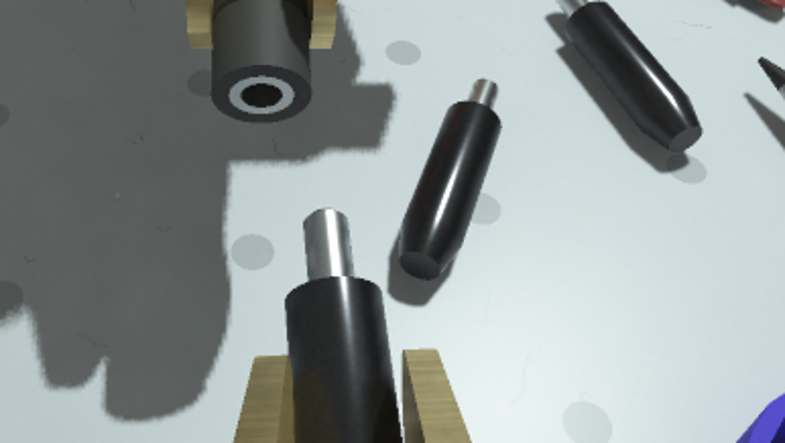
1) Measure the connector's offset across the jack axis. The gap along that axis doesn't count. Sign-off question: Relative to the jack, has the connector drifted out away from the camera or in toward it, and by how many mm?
In toward the camera, 5.4 mm
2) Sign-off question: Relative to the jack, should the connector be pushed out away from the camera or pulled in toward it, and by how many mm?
Out away from the camera, 5.4 mm
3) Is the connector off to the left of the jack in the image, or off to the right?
It's off to the right.
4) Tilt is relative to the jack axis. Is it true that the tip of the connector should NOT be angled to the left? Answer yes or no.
yes
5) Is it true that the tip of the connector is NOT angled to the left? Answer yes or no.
no
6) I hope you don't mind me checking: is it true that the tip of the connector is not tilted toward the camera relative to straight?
Yes
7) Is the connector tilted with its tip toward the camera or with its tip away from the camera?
It's tilted 3° with its tip away from the camera.
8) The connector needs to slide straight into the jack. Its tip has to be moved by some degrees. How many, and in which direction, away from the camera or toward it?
3 degrees, toward the camera.
